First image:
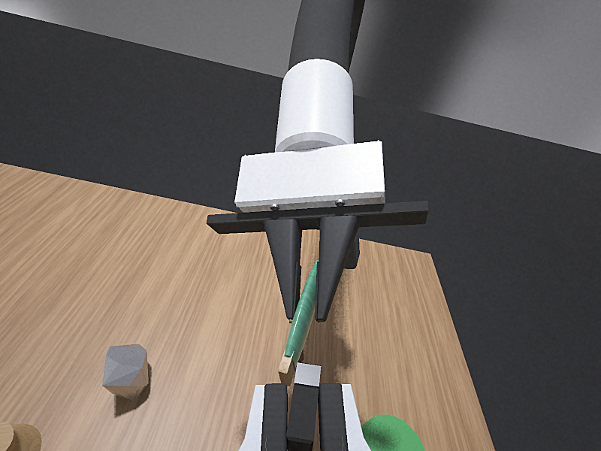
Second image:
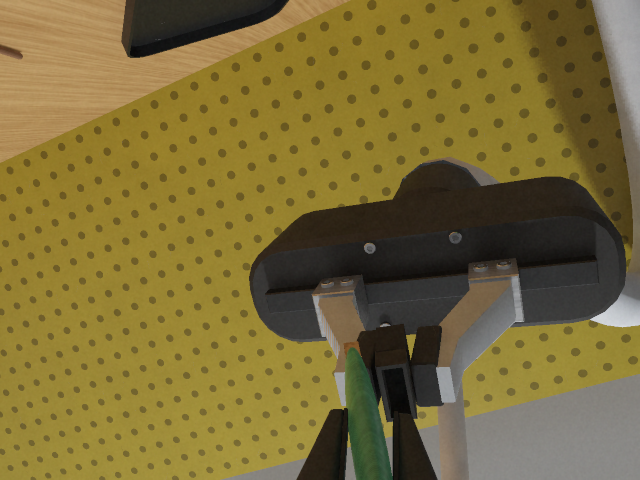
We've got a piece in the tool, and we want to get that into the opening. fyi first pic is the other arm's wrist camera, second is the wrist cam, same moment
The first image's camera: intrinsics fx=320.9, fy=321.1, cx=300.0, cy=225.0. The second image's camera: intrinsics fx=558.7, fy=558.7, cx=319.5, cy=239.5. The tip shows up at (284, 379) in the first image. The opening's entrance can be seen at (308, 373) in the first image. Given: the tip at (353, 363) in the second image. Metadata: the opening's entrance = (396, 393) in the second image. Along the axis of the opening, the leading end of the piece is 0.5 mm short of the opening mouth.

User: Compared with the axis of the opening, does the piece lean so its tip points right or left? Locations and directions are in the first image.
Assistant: left

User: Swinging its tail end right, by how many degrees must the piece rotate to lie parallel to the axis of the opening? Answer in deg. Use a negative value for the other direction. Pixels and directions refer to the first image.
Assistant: -8

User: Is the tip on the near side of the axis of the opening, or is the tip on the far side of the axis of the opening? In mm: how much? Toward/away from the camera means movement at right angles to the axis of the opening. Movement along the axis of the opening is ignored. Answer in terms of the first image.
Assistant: 11.4 mm to the far side

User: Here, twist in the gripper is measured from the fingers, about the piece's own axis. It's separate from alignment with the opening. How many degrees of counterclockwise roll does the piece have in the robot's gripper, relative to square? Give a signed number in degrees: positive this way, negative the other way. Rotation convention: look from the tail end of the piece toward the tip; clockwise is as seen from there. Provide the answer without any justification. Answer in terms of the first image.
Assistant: 8

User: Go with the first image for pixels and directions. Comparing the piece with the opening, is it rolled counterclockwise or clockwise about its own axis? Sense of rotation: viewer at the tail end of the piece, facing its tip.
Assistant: clockwise

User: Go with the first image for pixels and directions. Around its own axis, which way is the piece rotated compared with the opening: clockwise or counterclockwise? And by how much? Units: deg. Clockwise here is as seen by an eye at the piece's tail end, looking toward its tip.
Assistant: 5° clockwise
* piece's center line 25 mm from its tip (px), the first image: (301, 324)
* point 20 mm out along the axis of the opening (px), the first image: (314, 325)
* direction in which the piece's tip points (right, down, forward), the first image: [-0.28, 0.66, -0.70]
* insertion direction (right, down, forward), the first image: [-0.14, 0.68, -0.72]
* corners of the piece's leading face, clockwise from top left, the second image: (343, 343), (357, 341), (362, 383), (349, 384)
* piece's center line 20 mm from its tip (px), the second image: (360, 404)
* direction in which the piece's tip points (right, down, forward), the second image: [-0.03, -0.26, 0.96]
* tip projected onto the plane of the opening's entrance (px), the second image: (353, 362)
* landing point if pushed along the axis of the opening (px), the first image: (283, 380)

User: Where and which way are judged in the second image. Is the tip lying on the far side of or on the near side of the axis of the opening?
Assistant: near side

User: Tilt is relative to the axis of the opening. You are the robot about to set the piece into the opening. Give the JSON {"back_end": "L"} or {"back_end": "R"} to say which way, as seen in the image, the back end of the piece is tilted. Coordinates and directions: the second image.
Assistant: {"back_end": "R"}
